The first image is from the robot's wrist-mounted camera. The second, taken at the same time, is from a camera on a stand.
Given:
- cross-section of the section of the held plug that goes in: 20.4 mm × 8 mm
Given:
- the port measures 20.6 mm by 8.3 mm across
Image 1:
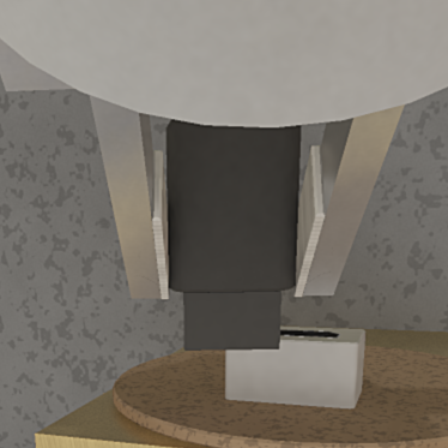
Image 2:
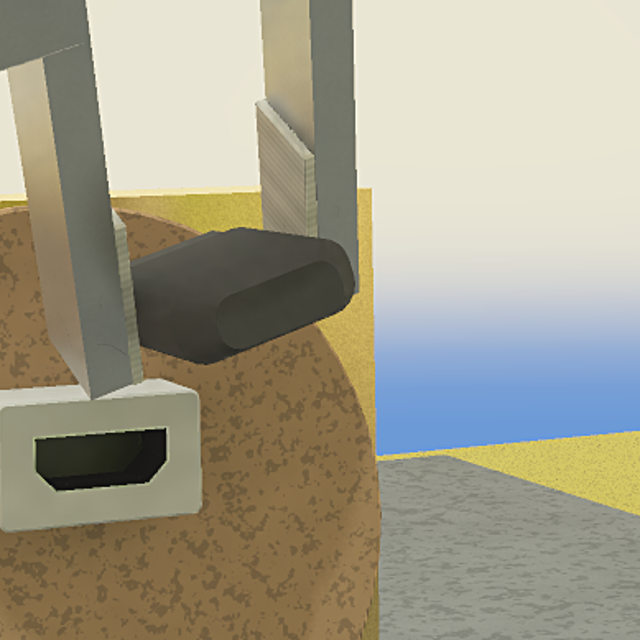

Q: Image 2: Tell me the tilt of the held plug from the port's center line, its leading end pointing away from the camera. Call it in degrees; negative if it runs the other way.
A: 0
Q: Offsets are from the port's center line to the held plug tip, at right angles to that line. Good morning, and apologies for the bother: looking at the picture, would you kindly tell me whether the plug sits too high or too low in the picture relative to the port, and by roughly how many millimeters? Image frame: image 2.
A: Too high, by 29 mm
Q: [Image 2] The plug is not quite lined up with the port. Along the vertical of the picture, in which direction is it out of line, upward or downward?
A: Upward
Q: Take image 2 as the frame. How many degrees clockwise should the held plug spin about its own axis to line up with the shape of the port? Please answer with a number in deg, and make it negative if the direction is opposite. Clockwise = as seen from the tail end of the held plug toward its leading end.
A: 18
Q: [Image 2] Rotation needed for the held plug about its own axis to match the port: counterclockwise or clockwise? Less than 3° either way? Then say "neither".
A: Clockwise
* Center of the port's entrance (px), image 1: (296, 333)
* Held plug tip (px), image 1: (230, 346)
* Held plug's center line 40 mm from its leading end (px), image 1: (232, 150)
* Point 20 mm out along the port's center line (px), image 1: (299, 250)
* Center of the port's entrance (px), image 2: (102, 460)
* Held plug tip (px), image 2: (160, 277)
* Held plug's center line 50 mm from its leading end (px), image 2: (279, 304)
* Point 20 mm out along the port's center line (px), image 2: (142, 480)
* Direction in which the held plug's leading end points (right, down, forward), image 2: [-0.44, -0.06, 0.90]
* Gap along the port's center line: 1 mm
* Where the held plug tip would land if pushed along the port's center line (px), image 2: (157, 277)
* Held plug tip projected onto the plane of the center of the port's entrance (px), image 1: (230, 352)
